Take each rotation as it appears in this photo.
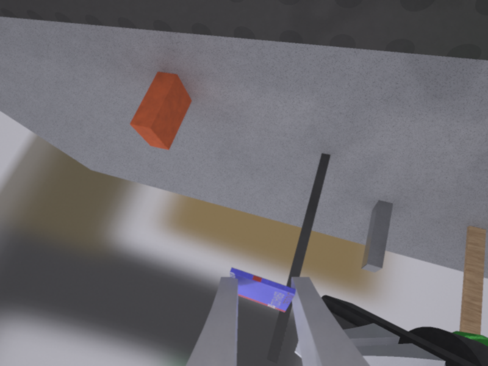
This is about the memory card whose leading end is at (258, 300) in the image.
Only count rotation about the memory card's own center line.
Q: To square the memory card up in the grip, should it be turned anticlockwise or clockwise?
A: Anticlockwise

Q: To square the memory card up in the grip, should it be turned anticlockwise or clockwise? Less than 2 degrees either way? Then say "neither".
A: Anticlockwise
